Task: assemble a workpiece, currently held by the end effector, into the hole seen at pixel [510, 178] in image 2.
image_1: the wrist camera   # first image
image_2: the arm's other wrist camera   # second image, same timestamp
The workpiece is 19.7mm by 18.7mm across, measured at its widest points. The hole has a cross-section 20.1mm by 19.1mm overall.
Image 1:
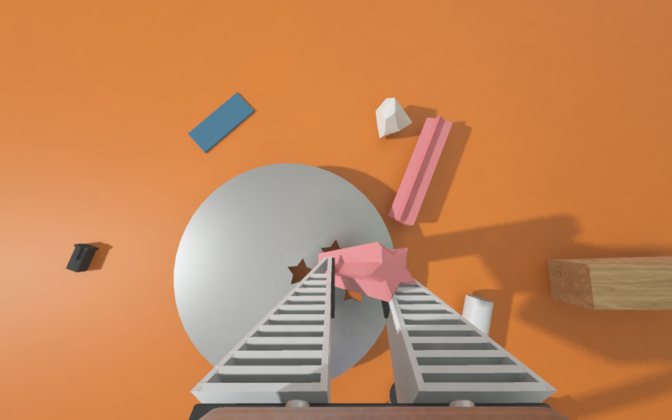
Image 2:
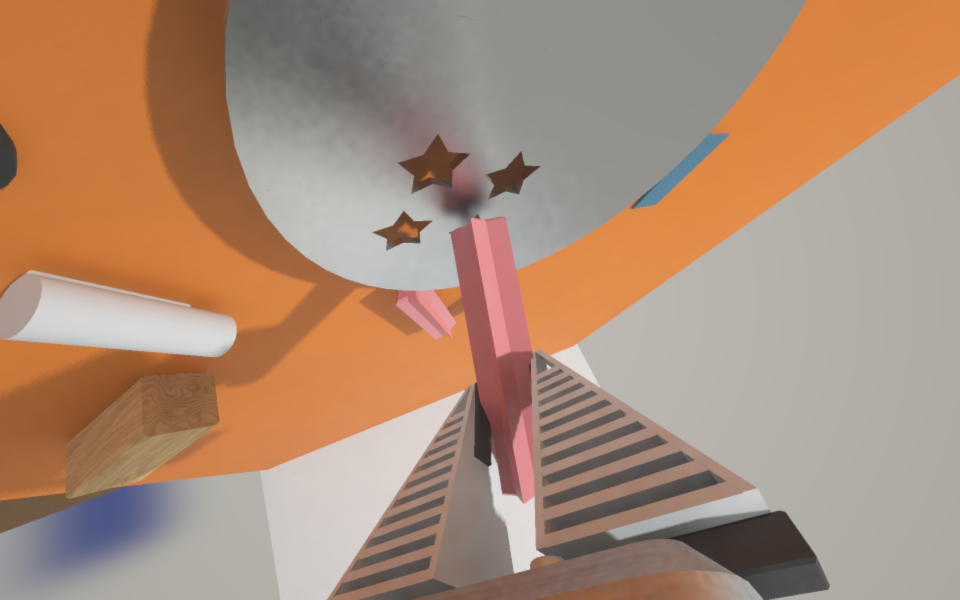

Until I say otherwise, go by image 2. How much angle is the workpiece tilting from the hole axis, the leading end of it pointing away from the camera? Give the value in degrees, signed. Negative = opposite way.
-10
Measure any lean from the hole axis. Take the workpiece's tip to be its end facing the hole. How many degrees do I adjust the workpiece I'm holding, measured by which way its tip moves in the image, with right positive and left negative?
-16°
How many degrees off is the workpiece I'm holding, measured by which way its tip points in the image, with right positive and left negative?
16°
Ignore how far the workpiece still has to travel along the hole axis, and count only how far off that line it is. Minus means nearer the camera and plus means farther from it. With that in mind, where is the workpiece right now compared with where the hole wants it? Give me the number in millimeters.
+7.7 mm
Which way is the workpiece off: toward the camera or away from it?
Away from the camera, 7.7 mm.
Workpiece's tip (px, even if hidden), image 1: [325, 267]
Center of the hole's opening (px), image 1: [301, 273]
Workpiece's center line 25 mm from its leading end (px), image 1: [336, 267]
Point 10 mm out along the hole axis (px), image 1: [298, 275]
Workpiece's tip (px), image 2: [479, 224]
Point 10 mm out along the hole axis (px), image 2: [524, 202]
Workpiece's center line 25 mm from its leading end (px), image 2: [492, 295]
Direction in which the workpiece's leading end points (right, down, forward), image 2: [-0.18, -0.98, 0.11]
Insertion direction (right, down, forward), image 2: [-0.38, -0.86, 0.33]
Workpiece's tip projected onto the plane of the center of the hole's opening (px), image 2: [474, 214]
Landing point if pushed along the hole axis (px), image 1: [325, 266]
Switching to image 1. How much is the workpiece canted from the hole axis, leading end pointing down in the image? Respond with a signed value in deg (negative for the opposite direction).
7
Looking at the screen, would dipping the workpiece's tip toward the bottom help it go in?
No
